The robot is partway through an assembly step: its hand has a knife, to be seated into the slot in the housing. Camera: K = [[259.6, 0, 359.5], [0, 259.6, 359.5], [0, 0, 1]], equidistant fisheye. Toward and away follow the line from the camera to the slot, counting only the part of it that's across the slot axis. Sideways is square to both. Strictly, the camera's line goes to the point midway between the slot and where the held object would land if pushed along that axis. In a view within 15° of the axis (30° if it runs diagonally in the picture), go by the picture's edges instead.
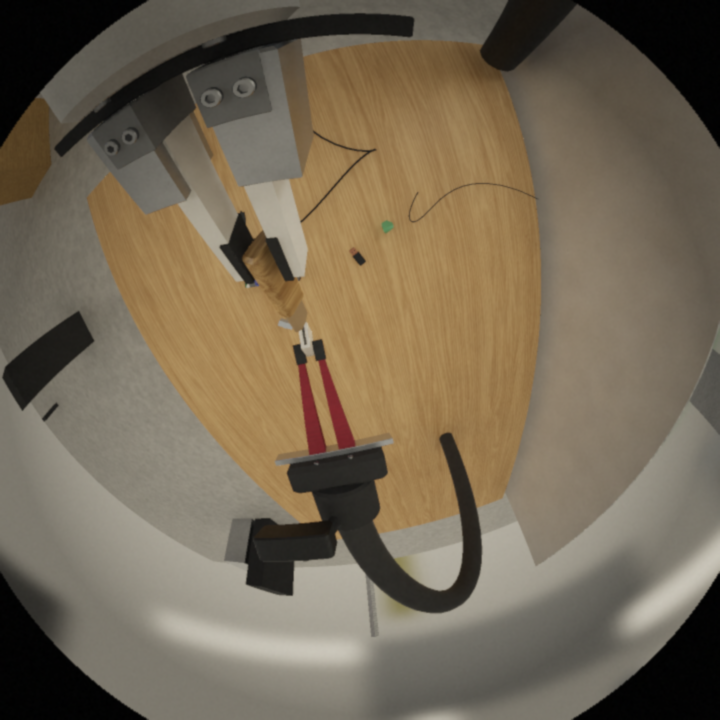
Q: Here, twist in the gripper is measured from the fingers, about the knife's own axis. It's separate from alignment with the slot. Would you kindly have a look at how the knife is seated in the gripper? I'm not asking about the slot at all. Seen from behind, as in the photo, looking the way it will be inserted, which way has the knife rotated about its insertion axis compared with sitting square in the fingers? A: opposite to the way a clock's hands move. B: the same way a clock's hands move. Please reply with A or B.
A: B

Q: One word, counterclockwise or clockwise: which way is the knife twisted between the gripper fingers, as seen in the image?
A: clockwise

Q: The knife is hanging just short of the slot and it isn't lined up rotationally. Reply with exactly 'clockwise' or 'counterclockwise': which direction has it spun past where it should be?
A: clockwise

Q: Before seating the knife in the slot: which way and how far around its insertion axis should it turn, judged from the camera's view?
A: counterclockwise 36.1°

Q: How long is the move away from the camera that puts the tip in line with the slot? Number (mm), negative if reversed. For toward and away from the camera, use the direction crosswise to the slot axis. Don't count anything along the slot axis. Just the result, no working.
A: 5.7

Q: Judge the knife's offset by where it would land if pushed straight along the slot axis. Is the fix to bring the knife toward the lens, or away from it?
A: Away from the lens, 5.7 mm.
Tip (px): (303, 325)
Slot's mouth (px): (303, 334)
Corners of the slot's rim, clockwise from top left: (301, 325), (303, 325), (306, 344), (304, 344)
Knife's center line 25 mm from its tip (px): (296, 312)
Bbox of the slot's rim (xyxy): [301, 325, 306, 344]
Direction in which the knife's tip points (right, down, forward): [0.00, 0.25, 0.97]
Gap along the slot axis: 29.3 mm
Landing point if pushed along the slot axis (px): (310, 337)
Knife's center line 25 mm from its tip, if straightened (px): (296, 312)
